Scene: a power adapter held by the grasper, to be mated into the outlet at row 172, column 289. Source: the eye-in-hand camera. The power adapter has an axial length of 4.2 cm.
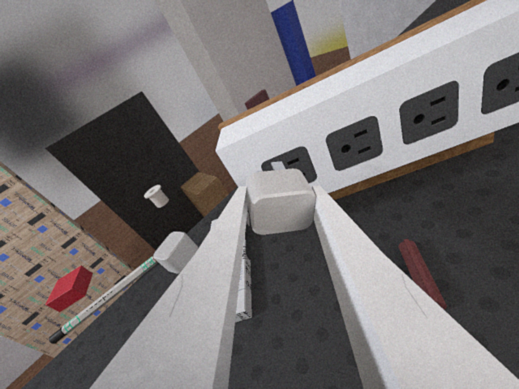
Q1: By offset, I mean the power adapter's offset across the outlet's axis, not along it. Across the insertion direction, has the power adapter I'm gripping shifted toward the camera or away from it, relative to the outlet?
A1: It has shifted toward the camera.
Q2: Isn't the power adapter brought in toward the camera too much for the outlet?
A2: Yes
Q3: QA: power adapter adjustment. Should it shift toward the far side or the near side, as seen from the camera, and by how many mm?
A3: Far side, 12.1 mm
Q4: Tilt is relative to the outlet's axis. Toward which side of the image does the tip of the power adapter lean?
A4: Left
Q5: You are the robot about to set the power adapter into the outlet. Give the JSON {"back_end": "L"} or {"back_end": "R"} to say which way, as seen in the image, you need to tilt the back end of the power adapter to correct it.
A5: {"back_end": "L"}
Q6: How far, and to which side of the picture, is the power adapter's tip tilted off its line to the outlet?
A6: 7.3° to the left
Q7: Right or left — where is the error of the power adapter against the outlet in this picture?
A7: Left
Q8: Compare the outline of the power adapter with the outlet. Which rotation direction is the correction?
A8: Counterclockwise
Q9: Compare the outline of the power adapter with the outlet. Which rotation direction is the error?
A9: Clockwise
